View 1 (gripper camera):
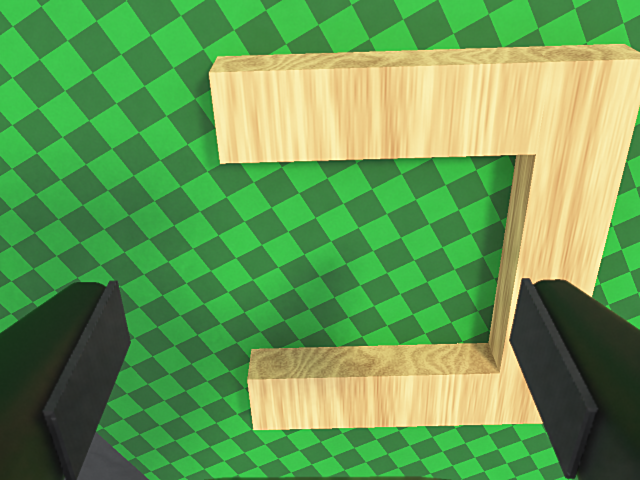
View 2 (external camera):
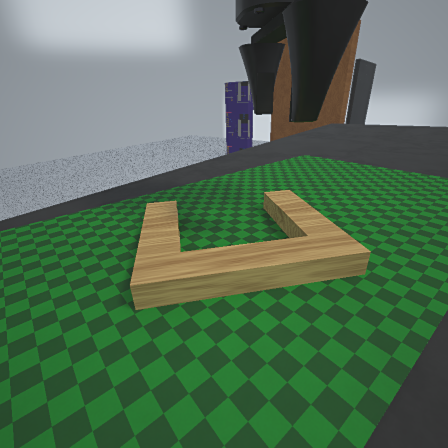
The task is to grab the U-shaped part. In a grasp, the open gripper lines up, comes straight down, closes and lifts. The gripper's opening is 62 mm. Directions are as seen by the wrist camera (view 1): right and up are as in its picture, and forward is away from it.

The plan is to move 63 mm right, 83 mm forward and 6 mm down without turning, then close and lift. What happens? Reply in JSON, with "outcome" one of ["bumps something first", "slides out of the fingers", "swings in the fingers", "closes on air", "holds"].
{"outcome": "holds"}

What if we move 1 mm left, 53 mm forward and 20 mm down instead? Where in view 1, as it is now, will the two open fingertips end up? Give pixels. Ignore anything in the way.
(190, 367) and (442, 366)

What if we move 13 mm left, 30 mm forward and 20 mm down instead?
(110, 389) and (407, 388)
